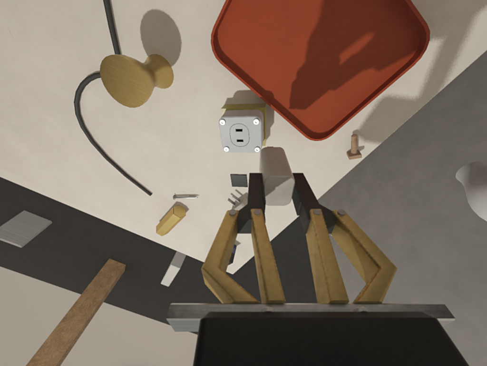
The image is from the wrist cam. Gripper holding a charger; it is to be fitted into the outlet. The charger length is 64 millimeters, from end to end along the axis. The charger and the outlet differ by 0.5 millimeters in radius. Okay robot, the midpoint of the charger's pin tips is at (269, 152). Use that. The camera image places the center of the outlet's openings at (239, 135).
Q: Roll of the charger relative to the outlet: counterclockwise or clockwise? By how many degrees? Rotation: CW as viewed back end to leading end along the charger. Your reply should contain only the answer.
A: 4 degrees clockwise
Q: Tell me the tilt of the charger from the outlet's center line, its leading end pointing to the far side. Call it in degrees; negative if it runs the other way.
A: 3
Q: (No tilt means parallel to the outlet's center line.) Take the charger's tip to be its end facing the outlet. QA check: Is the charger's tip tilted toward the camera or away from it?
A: The tip is tilted 3° away from the camera.
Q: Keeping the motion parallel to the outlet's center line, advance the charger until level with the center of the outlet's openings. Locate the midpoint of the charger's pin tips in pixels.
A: (271, 140)
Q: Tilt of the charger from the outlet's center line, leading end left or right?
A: left
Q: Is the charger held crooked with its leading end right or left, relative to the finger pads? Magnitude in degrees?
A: 0 degrees
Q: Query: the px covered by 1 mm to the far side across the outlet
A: 0.8
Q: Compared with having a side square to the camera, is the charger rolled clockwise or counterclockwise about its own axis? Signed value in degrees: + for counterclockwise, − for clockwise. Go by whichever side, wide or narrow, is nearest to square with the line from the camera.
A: -15
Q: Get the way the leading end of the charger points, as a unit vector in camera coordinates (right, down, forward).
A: [0.00, -0.61, 0.79]
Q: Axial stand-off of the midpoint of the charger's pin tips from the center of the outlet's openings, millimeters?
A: Hard to tell at this size: about 22 to 46 mm. A closer look would help.
